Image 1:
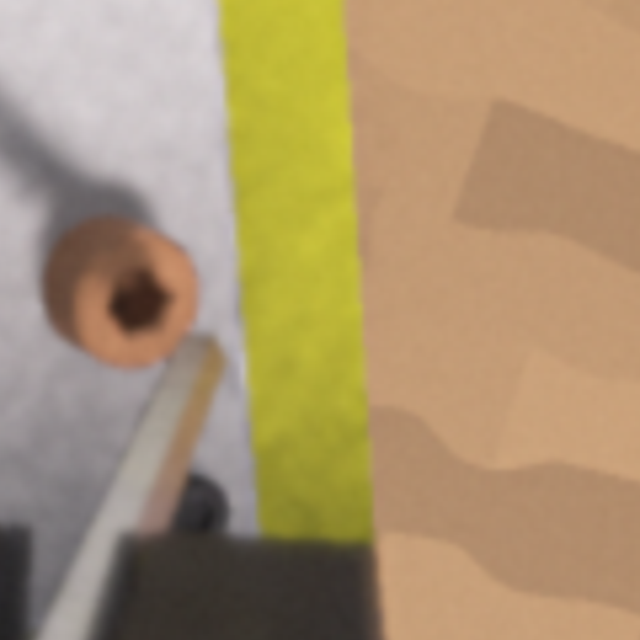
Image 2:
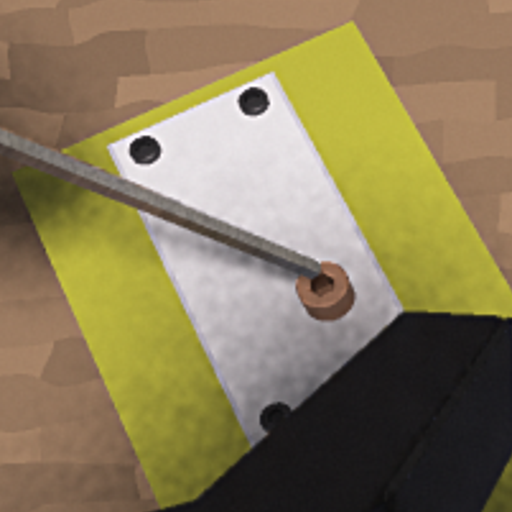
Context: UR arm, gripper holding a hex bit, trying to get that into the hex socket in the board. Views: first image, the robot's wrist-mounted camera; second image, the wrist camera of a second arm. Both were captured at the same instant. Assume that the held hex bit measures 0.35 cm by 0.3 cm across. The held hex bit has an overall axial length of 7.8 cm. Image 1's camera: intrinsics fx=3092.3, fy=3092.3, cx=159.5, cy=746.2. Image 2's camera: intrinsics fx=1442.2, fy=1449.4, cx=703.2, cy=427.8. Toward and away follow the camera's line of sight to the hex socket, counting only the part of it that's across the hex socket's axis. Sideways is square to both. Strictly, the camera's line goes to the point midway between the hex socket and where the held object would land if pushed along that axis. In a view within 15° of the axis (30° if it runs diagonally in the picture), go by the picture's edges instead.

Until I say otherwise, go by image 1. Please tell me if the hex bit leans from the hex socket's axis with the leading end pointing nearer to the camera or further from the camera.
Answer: further
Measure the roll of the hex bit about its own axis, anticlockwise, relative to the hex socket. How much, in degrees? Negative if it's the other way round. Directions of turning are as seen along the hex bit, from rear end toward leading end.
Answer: -9
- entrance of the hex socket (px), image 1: (141, 302)
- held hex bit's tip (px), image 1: (198, 357)
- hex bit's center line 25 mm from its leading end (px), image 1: (162, 444)
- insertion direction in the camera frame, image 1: [-0.46, -0.34, 0.82]
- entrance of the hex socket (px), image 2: (321, 282)
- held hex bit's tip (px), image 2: (314, 269)
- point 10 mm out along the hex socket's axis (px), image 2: (304, 250)
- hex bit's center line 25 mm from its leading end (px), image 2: (181, 214)
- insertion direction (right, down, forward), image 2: [0.01, 0.40, 0.92]
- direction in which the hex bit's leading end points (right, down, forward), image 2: [0.53, 0.22, 0.82]
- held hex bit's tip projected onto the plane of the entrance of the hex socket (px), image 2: (326, 291)
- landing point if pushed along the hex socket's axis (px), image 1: (144, 330)
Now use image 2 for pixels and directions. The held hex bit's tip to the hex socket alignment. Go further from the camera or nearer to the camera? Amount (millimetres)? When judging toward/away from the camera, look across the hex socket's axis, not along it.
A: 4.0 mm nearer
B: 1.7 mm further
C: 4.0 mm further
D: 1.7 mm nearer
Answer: B
